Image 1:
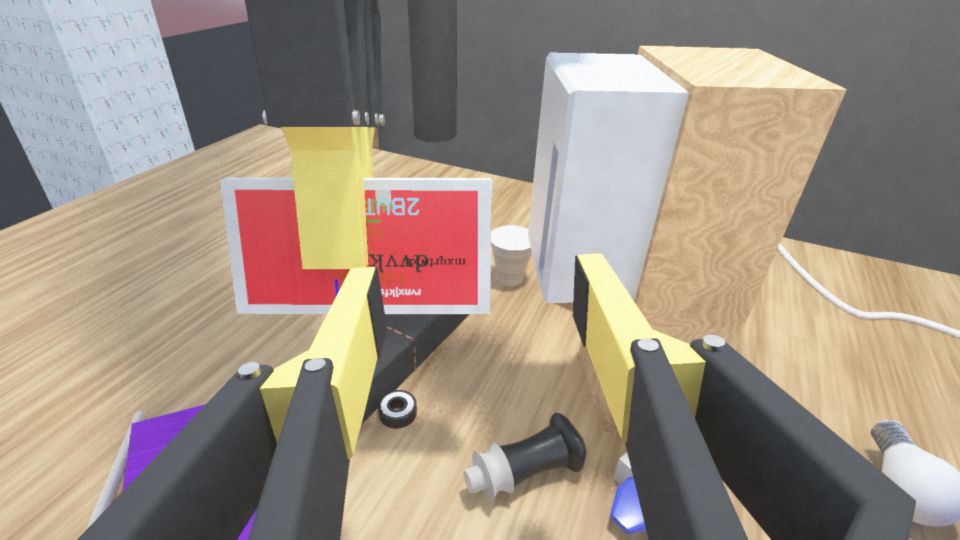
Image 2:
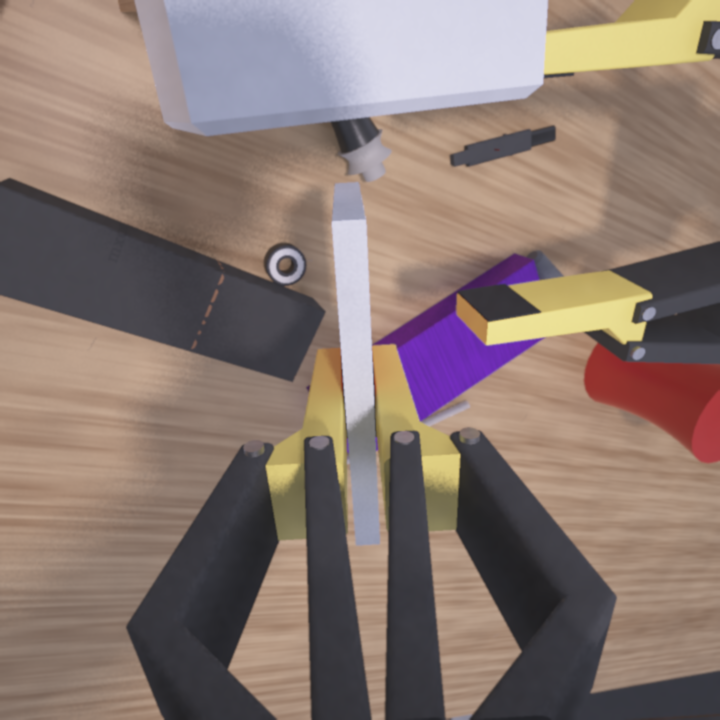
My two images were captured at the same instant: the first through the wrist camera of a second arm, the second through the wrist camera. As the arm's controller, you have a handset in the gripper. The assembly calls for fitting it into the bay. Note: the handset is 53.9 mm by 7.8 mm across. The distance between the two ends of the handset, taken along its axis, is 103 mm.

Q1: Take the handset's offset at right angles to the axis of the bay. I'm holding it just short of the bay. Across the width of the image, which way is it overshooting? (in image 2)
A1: To the left.
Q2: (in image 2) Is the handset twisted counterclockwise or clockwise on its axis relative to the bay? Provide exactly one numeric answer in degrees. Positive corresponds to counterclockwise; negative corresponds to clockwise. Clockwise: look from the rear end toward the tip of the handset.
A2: 20
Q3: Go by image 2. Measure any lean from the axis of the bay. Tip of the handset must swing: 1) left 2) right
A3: 1
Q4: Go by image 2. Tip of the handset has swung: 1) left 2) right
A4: 2
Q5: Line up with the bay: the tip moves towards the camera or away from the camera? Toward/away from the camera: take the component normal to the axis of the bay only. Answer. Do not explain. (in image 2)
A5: towards
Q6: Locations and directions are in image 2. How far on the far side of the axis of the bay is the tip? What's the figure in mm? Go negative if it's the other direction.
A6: 13.3
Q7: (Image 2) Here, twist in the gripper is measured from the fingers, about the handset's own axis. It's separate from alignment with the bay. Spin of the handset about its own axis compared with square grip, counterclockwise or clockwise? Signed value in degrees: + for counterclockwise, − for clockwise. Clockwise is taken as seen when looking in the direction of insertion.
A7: 0
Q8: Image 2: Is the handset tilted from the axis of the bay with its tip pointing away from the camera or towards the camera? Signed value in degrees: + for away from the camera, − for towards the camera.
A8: -1
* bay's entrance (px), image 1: (547, 216)
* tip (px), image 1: (490, 247)
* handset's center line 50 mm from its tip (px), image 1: (365, 246)
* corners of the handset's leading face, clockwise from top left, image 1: (490, 178), (491, 180), (489, 313), (489, 307)
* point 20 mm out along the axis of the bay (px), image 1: (496, 215)
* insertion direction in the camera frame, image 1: [1.00, 0.00, 0.06]
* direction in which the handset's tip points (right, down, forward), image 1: [1.00, 0.00, 0.01]
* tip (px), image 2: (347, 198)
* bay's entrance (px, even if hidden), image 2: (354, 110)
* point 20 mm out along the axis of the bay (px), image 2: (362, 199)
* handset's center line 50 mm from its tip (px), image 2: (357, 359)
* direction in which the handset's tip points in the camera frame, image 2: [-0.05, -0.89, -0.46]
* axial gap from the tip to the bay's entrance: 21.7 mm
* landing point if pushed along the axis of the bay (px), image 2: (338, 110)
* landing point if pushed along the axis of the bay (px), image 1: (544, 247)
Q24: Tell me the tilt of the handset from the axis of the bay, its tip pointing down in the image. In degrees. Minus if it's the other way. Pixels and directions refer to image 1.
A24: 0
